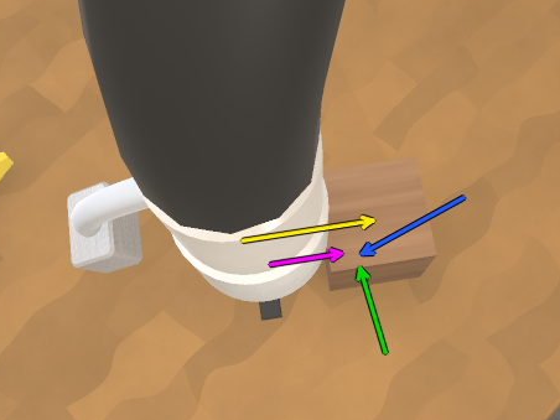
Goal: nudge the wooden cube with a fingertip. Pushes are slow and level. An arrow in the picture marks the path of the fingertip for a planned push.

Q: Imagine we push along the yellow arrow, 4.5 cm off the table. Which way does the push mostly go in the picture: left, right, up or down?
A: right

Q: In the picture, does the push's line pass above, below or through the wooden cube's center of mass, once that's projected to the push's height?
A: Through it

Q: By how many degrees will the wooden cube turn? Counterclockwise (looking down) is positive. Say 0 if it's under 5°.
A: 0
